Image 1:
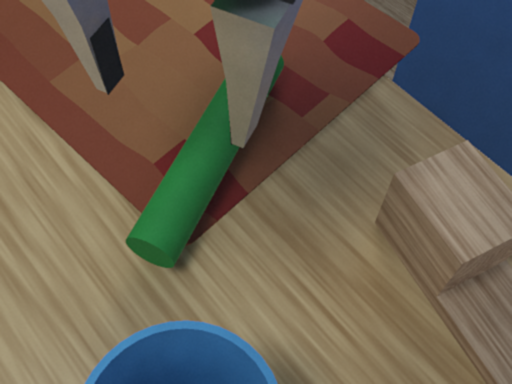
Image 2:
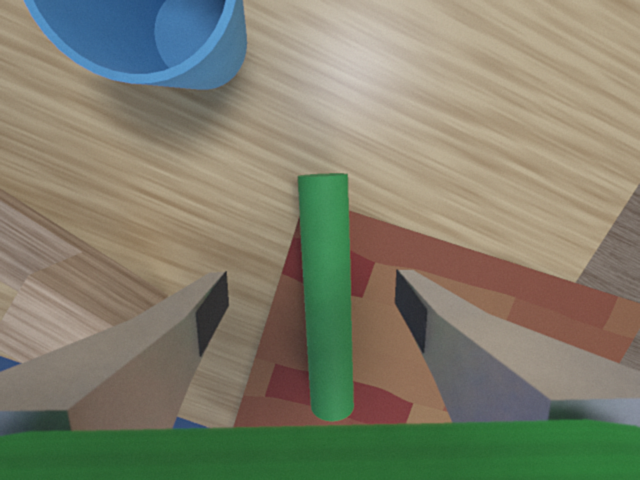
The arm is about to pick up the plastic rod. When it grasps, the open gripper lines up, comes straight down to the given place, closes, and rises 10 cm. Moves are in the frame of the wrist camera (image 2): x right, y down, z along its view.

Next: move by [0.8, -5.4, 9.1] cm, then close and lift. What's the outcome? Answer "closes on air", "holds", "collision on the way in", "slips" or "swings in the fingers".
holds
